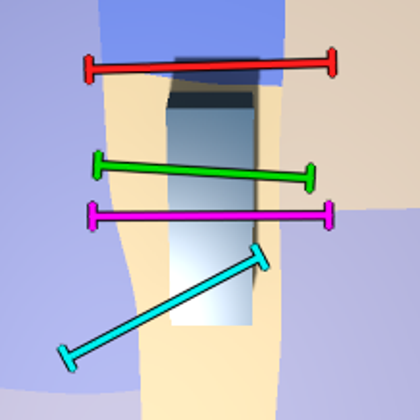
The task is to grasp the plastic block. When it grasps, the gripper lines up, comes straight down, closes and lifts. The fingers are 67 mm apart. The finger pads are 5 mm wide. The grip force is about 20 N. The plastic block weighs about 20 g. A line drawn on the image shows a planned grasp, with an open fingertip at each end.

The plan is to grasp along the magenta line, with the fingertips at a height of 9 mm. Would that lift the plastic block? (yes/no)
yes
